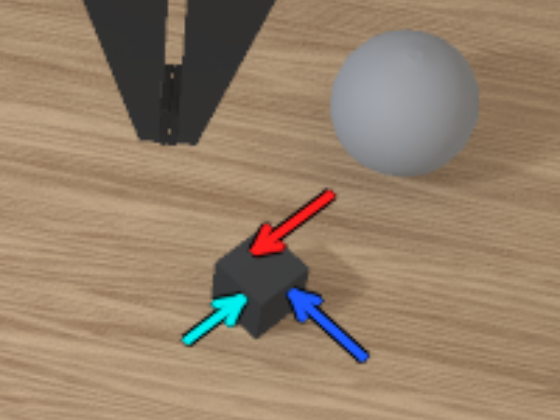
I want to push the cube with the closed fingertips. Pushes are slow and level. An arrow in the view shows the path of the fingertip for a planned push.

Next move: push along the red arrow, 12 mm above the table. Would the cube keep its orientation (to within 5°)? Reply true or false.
false
